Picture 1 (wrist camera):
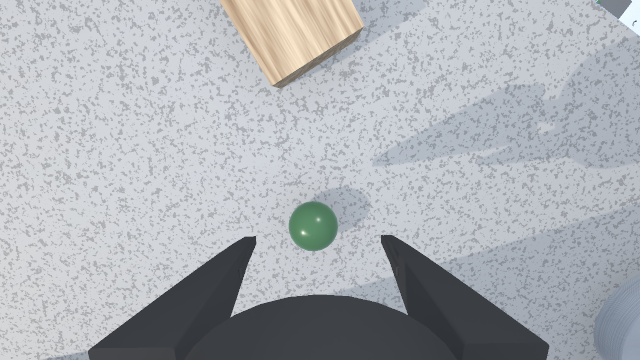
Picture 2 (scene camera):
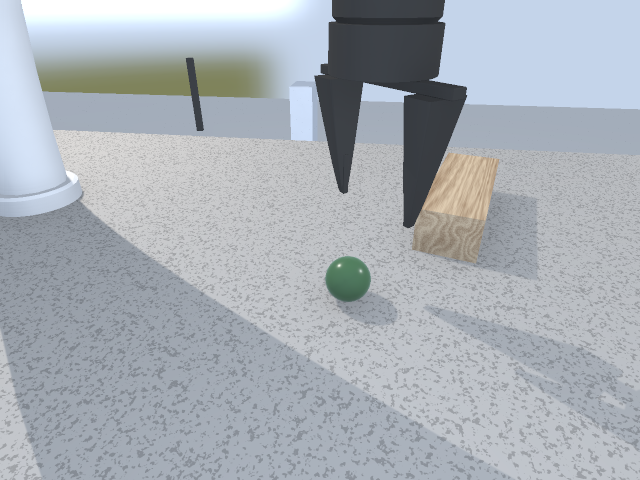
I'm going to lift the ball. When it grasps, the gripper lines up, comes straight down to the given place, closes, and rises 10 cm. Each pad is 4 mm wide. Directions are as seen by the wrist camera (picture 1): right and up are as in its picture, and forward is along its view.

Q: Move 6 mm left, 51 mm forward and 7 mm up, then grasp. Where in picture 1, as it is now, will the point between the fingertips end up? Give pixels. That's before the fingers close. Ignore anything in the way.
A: (310, 213)

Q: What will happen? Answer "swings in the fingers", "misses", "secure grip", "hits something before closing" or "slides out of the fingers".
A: slides out of the fingers

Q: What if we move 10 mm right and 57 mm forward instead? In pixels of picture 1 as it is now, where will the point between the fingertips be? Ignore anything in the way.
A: (334, 222)

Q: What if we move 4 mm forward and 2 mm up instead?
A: (318, 234)

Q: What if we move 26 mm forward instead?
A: (318, 230)

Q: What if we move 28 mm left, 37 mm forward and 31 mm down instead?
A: (273, 277)
